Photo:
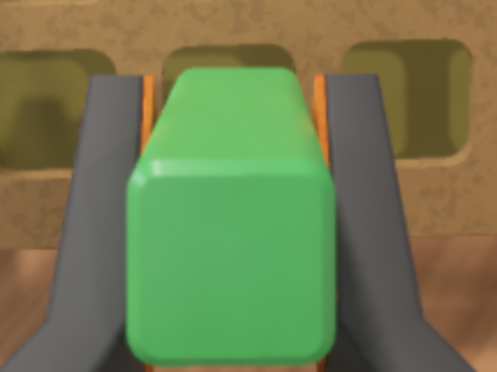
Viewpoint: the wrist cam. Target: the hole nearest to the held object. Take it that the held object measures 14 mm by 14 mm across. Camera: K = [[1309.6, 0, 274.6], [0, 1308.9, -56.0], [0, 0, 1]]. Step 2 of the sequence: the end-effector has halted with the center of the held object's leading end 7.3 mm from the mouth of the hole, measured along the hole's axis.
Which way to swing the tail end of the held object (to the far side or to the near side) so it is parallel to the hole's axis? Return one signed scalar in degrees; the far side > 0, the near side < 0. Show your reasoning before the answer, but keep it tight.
If it were straight, the held object would be seen about 17° from end-on
It's seen about 9° from end-on
Its tail end leans 17 - 9 = 8° to the near side, so its tip points to the far side
Final answer: 8
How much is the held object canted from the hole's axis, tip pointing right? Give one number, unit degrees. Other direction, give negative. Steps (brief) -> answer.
Tip at (237, 129)
50 mm back along its center line: (232, 230)
If it were straight, that would be at (239, 329)
The difference has a component of 6.7 px left
At about 13.31 px/mm, that's 6.7 / 13.31 = 0.5 mm
Its tail end leans asin(0.5 / 50) = 1° that way, so its tip points right
Final answer: 1
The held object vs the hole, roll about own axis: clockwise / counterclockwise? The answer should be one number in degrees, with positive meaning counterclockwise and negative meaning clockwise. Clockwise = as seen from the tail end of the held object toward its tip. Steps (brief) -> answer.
Across its tip, its midline runs from (183, 129) to (291, 128)
Matched to the hole, that would run from (183, 130) to (291, 127)
So it's rolled about 1° clockwise
Final answer: -1
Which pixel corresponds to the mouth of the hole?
(230, 109)
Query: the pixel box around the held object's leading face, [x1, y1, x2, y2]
[183, 74, 291, 183]
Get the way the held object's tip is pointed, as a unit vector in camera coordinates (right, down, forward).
[-0.02, -0.01, 1.00]
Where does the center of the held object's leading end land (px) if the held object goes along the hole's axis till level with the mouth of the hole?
(237, 110)
